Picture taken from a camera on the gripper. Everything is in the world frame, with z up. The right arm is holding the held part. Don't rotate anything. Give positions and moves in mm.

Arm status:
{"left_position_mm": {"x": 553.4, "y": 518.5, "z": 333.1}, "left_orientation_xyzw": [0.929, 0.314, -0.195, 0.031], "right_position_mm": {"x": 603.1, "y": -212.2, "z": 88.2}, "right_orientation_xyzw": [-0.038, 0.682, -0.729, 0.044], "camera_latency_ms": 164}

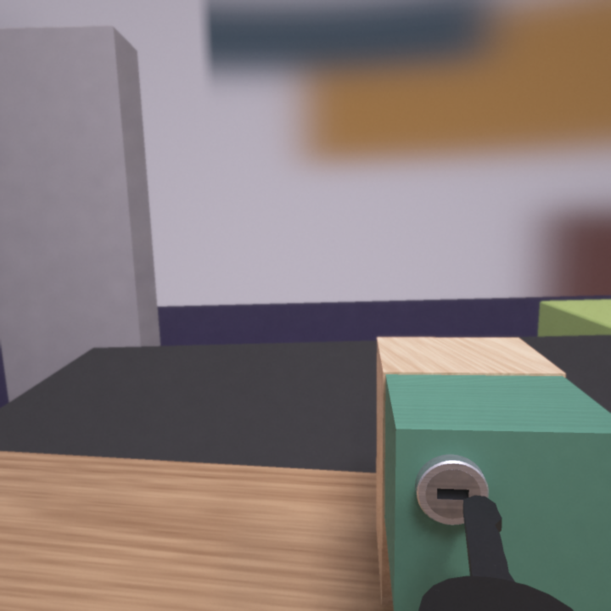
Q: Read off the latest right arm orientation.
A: [-0.038, 0.682, -0.729, 0.044]

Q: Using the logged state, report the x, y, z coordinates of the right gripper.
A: {"x": 603.1, "y": -212.2, "z": 88.2}
